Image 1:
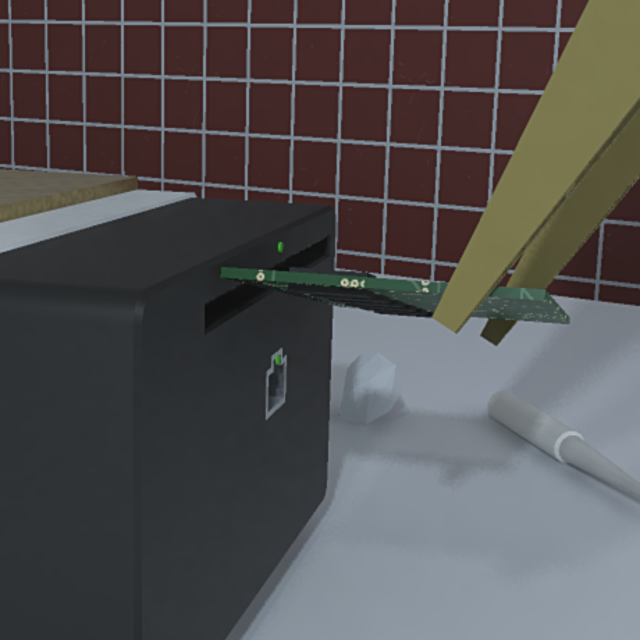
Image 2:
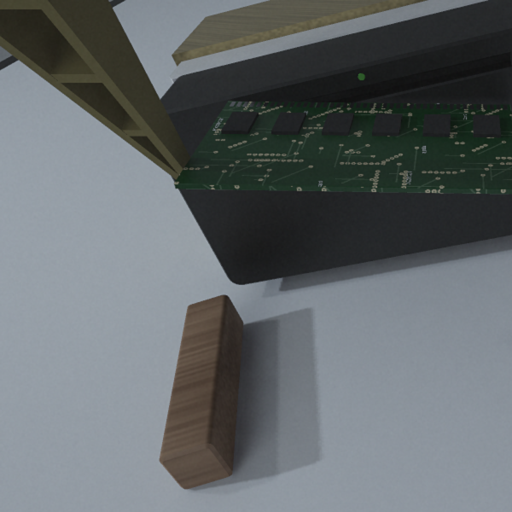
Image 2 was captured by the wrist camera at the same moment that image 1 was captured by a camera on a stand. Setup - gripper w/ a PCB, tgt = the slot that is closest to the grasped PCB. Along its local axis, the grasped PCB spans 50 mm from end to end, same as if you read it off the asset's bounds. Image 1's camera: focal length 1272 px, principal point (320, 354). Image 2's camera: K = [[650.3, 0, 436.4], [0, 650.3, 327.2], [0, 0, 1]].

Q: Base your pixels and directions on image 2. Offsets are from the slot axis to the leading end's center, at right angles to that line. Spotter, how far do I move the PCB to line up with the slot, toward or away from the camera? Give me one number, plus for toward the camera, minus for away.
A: +2.4 mm

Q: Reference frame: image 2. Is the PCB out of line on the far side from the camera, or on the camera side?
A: On the far side from the camera, 2.4 mm.

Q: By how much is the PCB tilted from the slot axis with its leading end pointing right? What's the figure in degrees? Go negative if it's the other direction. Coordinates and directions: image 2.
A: 1.0

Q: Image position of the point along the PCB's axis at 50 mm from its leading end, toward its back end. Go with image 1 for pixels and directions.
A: (559, 310)

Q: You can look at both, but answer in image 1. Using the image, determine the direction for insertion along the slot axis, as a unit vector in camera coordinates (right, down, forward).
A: [-0.97, -0.08, 0.21]

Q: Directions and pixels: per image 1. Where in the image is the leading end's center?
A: (290, 290)

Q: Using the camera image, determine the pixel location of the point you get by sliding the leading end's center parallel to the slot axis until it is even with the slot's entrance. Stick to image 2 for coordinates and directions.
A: (369, 102)

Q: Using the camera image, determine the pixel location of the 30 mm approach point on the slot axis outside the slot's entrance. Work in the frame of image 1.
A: (437, 286)

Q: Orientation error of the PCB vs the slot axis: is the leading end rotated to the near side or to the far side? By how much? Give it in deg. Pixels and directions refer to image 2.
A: Near side, 0.4 degrees

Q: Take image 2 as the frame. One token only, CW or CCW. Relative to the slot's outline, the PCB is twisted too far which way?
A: CW

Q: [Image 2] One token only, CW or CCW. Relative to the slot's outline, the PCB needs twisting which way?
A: CCW

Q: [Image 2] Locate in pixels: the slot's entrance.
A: (366, 93)

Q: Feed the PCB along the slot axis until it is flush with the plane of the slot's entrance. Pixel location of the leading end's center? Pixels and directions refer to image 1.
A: (278, 289)

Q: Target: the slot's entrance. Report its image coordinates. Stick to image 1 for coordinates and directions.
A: (278, 275)

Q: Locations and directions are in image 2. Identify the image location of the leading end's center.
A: (368, 105)

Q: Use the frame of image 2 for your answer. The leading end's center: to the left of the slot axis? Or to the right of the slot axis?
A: Right

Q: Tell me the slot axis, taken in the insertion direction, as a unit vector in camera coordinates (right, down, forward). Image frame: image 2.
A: [0.01, -0.67, 0.75]

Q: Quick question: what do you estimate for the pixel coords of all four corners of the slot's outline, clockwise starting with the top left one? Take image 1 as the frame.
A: (205, 306), (330, 236), (329, 254), (205, 331)

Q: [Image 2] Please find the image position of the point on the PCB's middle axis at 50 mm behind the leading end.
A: (346, 188)

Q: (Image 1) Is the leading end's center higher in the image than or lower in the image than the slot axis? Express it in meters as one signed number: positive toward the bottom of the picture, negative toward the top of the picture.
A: 0.0027

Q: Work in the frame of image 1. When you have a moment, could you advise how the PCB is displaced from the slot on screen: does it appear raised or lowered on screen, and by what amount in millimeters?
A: Lowered, 2.7 mm
